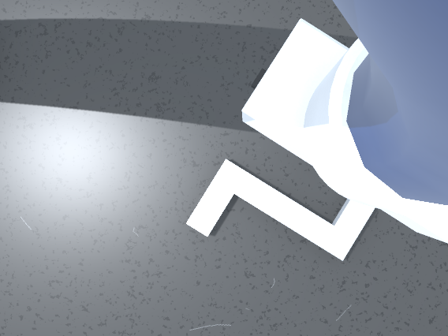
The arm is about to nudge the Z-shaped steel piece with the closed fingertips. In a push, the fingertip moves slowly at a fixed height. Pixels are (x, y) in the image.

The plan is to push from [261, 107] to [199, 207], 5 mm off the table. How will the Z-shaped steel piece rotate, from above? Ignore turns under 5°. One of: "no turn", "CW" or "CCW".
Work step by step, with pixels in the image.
In the image, it goes mostly down.
The center of mass is at [283, 209].
The push's line passes left of the center of mass.
Pushing down, left of the center of mass, turns it counterclockwise.
Answer: CCW
